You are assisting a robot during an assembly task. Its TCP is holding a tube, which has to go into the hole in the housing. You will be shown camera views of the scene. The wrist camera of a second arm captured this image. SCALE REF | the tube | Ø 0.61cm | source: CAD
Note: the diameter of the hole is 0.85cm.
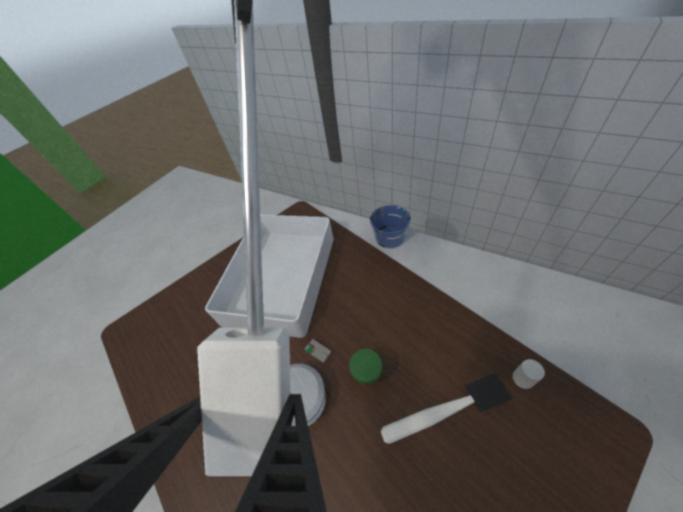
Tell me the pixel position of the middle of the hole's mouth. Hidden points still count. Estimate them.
(236, 333)

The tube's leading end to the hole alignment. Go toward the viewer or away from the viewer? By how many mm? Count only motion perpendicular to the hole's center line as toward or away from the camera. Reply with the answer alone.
Away, 4 mm

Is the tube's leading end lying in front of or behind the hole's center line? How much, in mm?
In front, 4 mm

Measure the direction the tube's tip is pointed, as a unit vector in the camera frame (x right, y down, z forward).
[0.00, 0.99, 0.12]

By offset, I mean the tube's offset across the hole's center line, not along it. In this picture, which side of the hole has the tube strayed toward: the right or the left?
It has strayed toward the right.

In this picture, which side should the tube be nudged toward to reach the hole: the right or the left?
It should be nudged toward the left.

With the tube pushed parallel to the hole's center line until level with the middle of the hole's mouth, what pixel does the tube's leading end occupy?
(256, 334)

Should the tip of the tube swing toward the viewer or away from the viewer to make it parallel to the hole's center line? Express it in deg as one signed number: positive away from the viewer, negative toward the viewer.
0

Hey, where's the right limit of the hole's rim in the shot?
(247, 331)

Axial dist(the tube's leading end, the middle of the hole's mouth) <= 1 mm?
Yes

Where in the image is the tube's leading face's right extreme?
(264, 332)

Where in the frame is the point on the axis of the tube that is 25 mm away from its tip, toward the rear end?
(253, 270)

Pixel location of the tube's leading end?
(256, 333)
